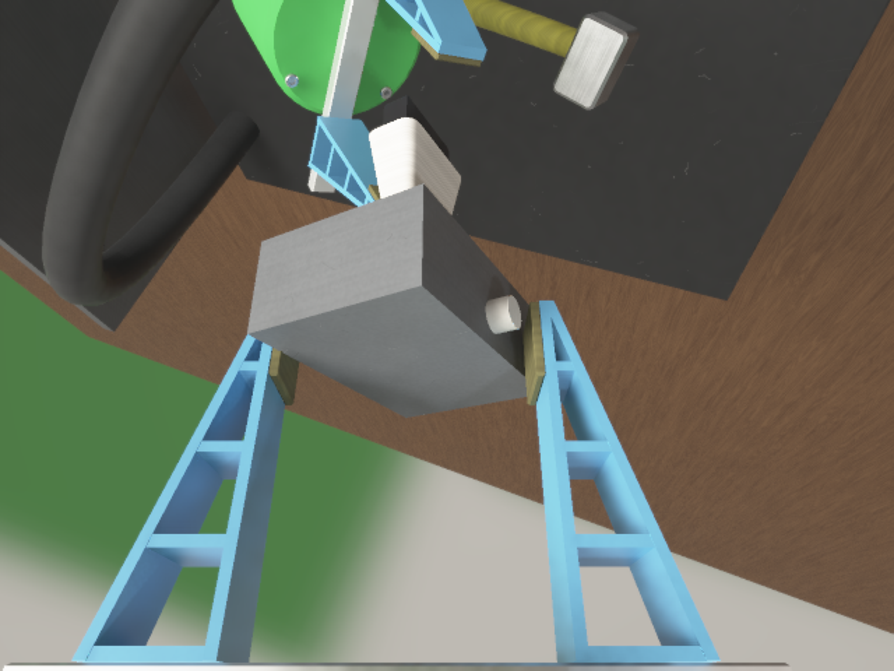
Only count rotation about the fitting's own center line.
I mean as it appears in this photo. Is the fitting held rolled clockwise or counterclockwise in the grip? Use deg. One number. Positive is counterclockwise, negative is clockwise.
28
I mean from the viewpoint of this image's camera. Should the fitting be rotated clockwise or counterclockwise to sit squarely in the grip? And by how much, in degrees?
28° clockwise
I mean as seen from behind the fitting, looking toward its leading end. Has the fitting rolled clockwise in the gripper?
no
